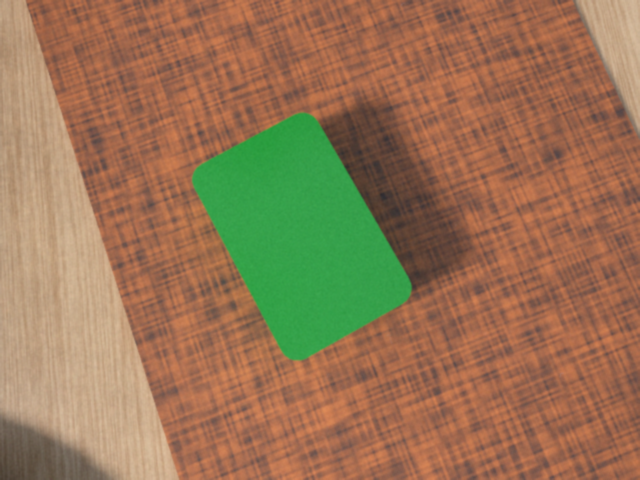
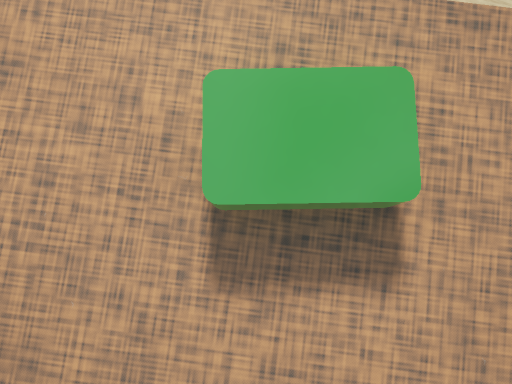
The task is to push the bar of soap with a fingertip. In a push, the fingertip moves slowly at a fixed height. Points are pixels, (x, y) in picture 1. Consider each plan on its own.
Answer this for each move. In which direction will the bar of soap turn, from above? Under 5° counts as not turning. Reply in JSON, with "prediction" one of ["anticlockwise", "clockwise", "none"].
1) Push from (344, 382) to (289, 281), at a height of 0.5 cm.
{"prediction": "clockwise"}
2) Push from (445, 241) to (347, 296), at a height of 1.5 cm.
{"prediction": "clockwise"}
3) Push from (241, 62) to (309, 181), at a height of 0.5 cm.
{"prediction": "clockwise"}
